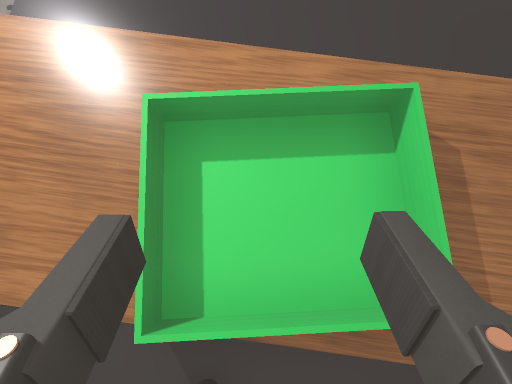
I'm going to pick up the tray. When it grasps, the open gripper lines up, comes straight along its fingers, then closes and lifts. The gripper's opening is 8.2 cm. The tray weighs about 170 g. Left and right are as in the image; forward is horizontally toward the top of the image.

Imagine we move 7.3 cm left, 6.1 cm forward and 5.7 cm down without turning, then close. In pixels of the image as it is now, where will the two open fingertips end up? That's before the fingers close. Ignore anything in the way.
(67, 140) and (201, 139)

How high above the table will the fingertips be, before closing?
5.0 cm

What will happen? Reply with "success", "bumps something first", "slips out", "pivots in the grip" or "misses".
misses

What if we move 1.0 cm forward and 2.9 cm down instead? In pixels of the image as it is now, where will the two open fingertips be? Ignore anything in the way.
(166, 218) and (339, 216)

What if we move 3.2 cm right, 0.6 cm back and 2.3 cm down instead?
(232, 253) and (417, 250)

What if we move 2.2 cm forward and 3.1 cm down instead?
(169, 194) and (336, 192)

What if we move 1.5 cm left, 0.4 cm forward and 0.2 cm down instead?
(102, 229) and (323, 226)
